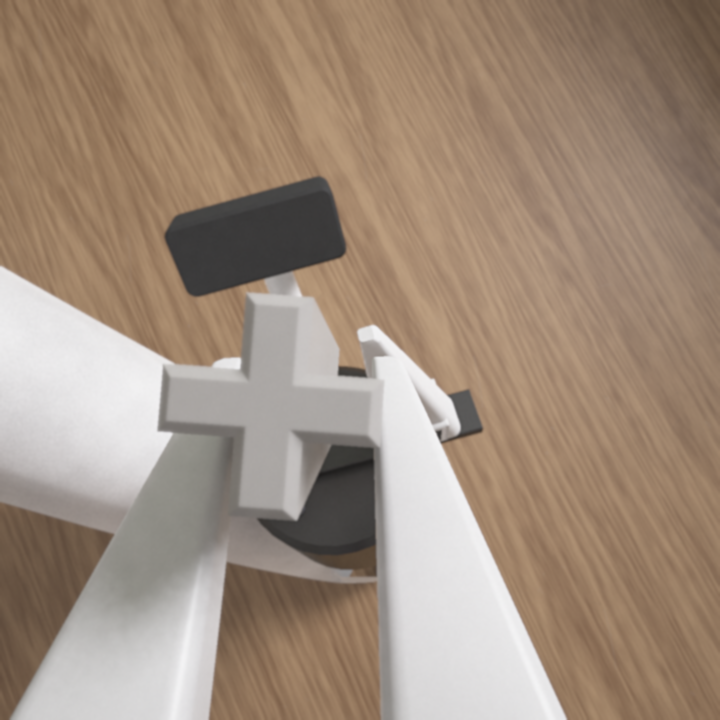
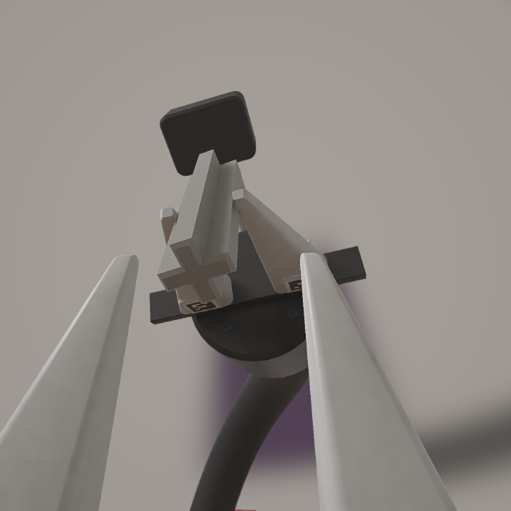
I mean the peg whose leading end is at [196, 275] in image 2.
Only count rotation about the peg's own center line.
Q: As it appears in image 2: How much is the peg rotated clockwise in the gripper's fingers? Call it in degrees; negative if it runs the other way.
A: -5
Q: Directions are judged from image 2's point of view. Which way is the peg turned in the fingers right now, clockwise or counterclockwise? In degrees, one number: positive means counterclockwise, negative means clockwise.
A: 5
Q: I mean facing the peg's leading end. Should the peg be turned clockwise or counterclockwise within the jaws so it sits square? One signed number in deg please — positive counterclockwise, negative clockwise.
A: -5
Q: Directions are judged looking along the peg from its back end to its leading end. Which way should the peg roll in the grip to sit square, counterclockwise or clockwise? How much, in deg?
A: 5° counterclockwise
